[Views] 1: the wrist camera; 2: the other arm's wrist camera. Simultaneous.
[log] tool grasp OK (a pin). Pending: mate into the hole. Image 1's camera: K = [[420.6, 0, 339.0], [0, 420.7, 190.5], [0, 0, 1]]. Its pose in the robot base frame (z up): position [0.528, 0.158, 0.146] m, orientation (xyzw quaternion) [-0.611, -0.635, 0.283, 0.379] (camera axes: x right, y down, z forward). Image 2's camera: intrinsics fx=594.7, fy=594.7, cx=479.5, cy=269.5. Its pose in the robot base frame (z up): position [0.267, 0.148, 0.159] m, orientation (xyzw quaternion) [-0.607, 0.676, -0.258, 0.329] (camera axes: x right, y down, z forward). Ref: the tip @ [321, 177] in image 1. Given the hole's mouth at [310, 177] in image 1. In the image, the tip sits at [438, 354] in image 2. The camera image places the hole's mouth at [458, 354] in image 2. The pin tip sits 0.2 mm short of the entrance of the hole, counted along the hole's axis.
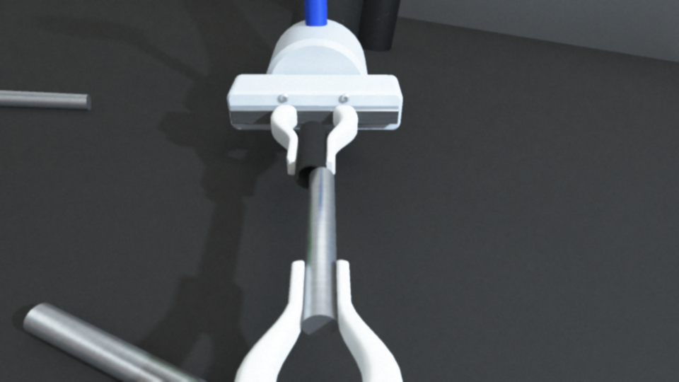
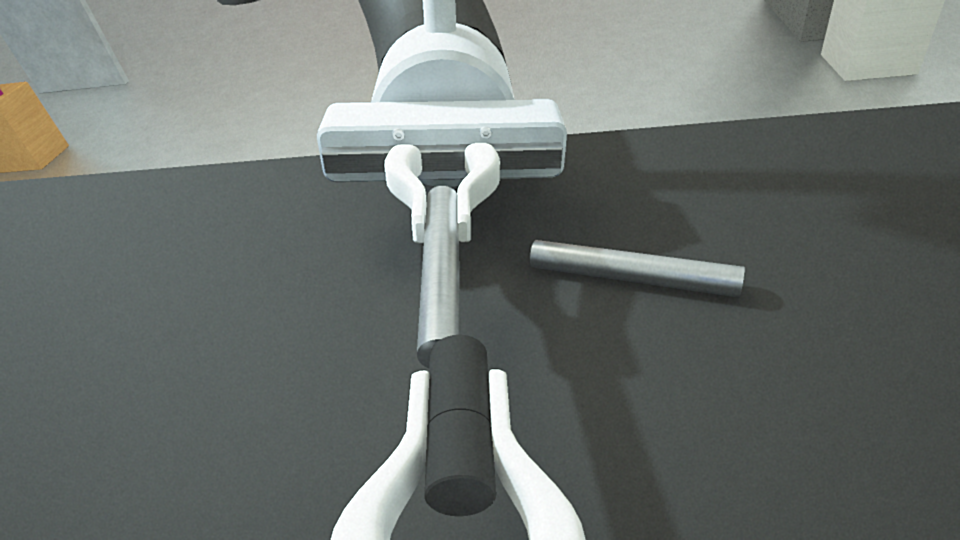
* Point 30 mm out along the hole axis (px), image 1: [308, 221]
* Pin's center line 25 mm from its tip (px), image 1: [321, 214]
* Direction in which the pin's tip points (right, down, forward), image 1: [-0.02, -0.61, 0.79]
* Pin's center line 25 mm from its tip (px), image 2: [440, 292]
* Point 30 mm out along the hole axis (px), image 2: [457, 280]
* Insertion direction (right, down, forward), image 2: [0.04, 0.61, -0.80]
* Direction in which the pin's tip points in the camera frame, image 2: [0.04, 0.61, -0.80]
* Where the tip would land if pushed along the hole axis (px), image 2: [438, 355]
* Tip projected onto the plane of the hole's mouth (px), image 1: [321, 177]

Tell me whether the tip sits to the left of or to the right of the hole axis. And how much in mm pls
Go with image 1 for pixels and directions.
Right, 5.0 mm
